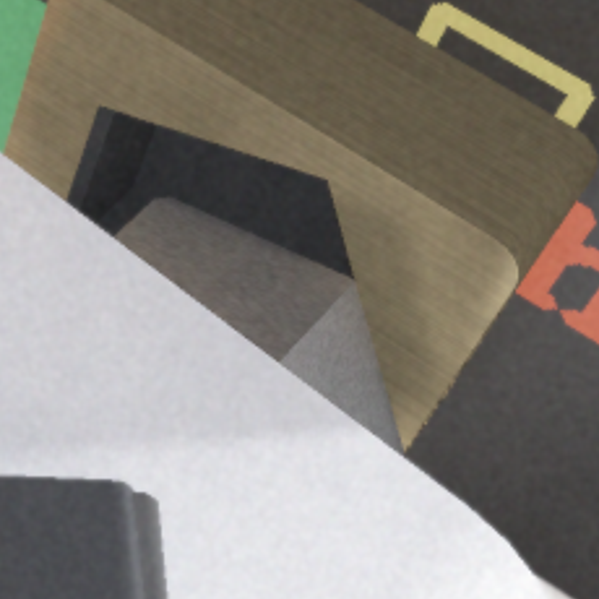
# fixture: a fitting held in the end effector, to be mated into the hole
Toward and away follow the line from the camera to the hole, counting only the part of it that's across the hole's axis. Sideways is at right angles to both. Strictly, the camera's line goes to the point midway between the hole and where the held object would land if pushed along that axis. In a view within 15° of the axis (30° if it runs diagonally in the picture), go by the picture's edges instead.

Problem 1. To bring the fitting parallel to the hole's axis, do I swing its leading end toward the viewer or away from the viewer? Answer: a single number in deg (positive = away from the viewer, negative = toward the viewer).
7
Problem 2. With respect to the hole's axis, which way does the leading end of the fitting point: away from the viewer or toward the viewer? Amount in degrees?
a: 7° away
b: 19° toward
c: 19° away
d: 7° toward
d
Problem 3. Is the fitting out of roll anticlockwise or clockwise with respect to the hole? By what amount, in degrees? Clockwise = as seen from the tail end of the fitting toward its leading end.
clockwise, 1°
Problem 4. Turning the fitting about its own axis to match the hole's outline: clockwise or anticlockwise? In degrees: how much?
anticlockwise, 1°
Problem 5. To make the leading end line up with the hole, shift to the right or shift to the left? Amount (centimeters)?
left, 0.60 cm
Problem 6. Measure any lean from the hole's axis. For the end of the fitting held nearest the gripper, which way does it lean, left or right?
left
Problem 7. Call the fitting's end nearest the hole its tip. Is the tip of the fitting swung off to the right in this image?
Yes.
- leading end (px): [258, 340]
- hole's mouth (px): [206, 276]
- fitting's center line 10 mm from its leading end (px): [179, 422]
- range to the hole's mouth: 13.7 cm
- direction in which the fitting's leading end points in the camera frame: [0.67, -0.57, 0.48]
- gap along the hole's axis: 0.23 cm
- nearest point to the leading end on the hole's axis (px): [191, 293]
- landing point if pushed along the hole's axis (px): [272, 322]
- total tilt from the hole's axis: 7°
